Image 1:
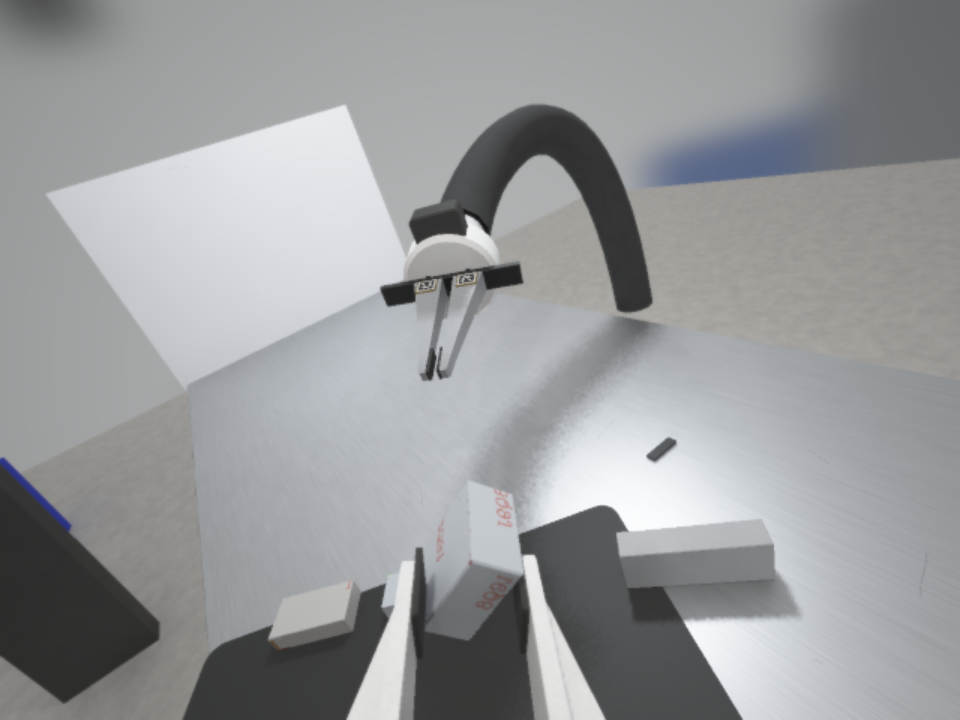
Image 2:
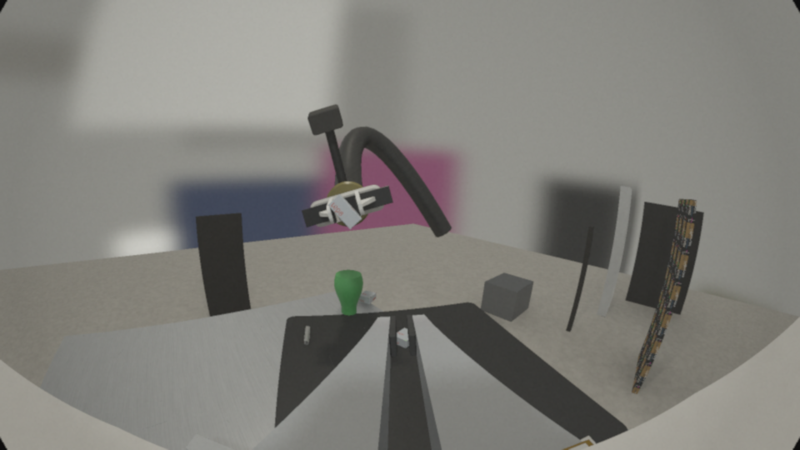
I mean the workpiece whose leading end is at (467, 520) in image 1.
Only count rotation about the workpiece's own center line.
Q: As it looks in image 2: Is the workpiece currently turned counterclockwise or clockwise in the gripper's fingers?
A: counterclockwise
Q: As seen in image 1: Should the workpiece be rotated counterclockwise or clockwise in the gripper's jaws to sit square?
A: counterclockwise
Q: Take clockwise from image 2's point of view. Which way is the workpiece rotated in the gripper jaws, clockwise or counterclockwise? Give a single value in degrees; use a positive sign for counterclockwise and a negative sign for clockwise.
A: 27
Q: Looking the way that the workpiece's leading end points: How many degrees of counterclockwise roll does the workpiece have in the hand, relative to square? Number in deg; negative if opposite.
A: -27
